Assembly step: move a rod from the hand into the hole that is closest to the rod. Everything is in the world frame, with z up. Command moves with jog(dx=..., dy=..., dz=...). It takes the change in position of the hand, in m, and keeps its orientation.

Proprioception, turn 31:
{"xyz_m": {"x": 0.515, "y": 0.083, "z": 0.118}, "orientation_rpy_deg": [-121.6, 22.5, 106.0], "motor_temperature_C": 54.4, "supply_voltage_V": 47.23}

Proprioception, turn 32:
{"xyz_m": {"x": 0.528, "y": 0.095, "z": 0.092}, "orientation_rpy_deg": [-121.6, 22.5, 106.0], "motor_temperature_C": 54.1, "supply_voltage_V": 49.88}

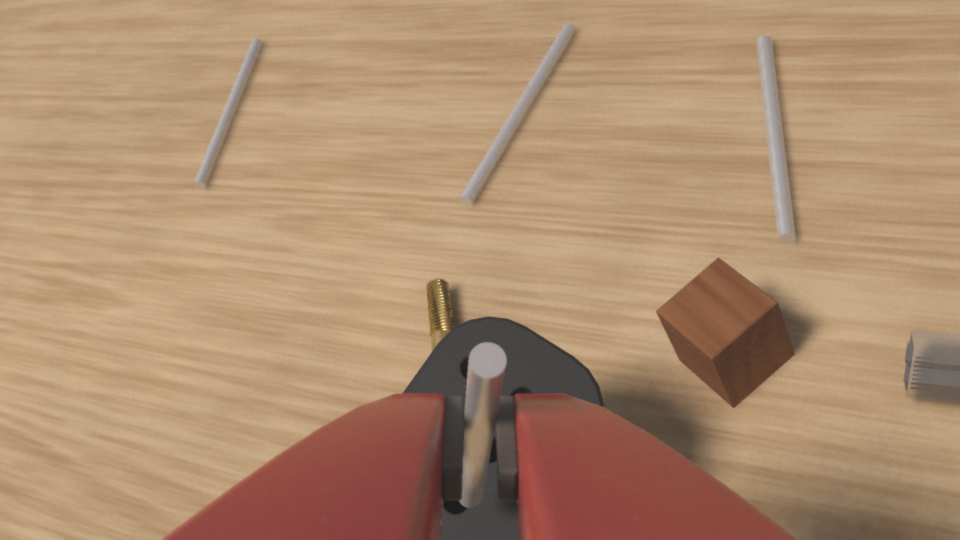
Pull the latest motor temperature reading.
54.1 C
